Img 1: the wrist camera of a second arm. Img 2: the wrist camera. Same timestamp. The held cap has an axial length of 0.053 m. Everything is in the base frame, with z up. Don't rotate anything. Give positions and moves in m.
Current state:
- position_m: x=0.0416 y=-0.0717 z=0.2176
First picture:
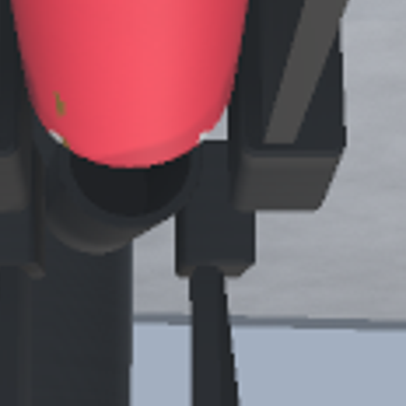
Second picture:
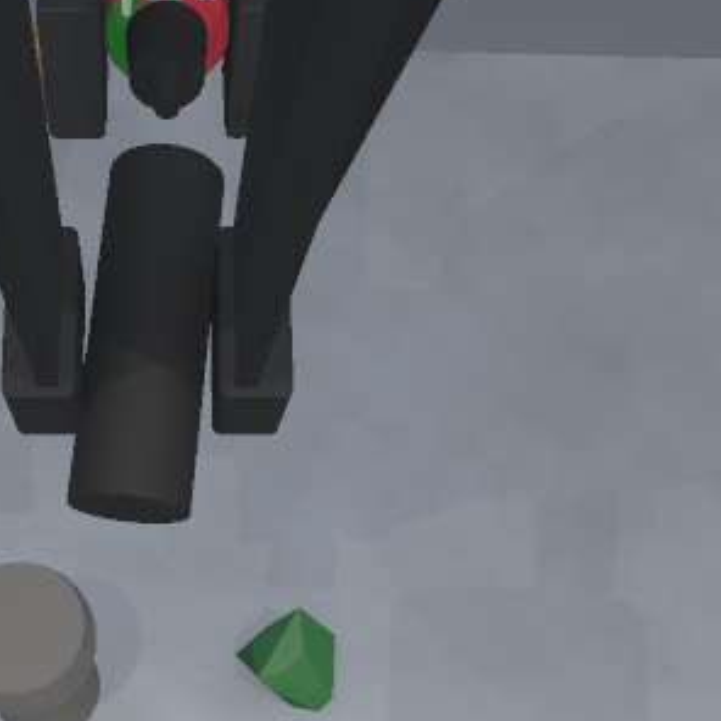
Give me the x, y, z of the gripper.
x=0.0416 y=-0.0717 z=0.2176
